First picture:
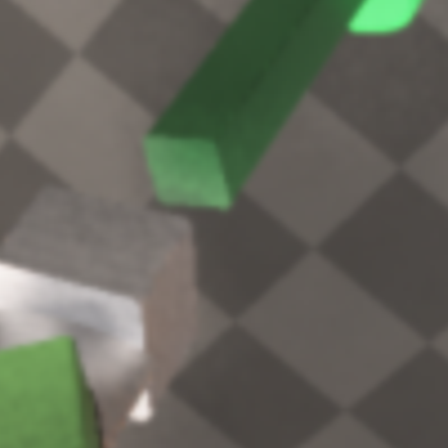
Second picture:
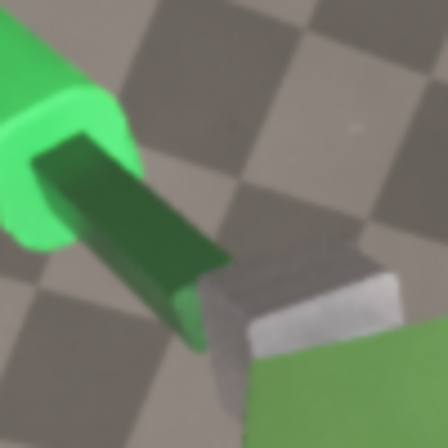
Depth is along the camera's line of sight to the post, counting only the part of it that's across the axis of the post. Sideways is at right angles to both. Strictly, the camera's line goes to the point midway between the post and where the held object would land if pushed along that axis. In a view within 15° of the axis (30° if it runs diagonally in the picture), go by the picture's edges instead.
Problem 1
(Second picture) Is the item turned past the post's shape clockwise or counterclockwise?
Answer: clockwise
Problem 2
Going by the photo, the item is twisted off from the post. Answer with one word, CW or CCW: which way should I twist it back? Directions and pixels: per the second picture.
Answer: CCW
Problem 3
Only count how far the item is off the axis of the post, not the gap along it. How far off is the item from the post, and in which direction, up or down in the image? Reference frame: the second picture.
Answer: 2.1 mm up
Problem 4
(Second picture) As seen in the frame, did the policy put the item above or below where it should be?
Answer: Above
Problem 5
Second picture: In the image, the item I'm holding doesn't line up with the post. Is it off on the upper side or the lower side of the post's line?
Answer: upper
